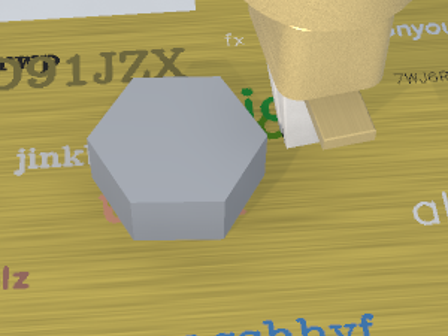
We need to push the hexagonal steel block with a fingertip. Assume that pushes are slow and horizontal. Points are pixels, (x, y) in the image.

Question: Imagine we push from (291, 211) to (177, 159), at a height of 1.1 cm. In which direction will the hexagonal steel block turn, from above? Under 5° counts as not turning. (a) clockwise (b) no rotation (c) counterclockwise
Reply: b
